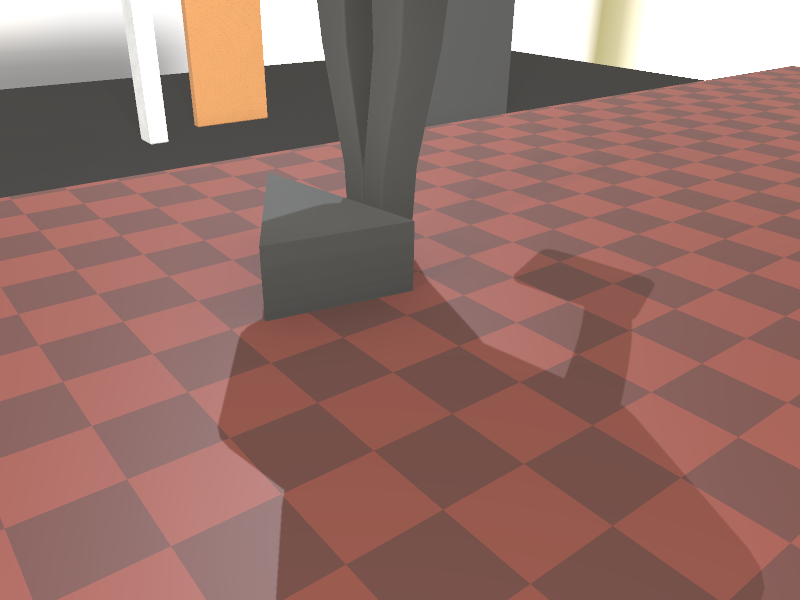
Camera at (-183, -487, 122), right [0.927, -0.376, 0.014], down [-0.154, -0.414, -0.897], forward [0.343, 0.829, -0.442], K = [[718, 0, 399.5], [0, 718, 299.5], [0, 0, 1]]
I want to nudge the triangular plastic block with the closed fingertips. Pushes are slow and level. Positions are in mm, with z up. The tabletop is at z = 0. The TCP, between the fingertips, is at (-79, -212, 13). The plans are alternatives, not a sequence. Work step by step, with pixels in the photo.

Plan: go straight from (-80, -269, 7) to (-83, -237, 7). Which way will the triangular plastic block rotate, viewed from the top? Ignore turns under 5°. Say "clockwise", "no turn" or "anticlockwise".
Center of mass: (313, 244)
Path: (431, 290) to (392, 259)
Looking along the push, its line passes 29 mm right of the center of mass.
Pushing on the right turns it counterclockwise.
Answer: anticlockwise

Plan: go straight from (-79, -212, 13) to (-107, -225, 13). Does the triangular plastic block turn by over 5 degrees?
Center of mass: (313, 244)
Path: (380, 224) to (325, 243)
The line of the push goes through the center of mass.
That leaves almost no lever to turn it.
Answer: No.
